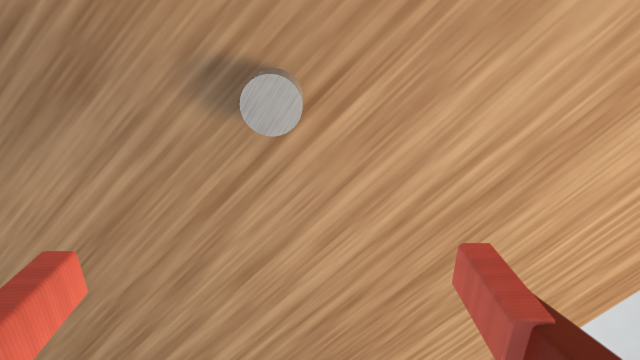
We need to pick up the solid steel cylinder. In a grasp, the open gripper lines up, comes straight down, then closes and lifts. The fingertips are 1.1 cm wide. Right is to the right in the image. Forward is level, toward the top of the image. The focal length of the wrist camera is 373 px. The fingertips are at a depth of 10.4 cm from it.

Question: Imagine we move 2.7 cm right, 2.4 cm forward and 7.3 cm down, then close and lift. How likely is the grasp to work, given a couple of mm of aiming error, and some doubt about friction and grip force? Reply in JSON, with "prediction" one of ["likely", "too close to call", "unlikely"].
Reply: {"prediction": "too close to call"}
